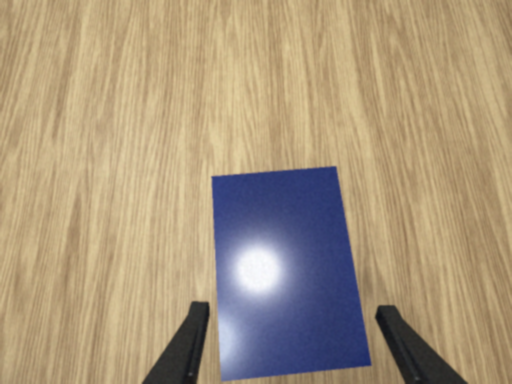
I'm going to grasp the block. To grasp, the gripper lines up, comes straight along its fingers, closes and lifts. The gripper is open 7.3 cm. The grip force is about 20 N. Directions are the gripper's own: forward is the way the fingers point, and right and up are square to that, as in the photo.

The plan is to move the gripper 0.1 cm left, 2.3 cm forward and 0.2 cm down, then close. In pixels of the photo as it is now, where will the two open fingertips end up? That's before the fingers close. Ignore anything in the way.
[214, 275] and [355, 278]

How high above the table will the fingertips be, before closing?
4.7 cm

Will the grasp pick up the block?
Yes

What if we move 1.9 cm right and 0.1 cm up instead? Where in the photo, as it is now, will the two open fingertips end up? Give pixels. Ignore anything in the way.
[253, 307] and [418, 311]

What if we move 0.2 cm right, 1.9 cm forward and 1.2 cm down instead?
[219, 295] and [360, 298]

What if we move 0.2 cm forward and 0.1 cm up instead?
[210, 301] and [374, 305]

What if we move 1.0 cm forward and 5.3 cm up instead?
[207, 188] and [391, 192]

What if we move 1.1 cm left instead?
[185, 307] and [350, 310]

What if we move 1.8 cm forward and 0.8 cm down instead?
[216, 292] and [359, 295]
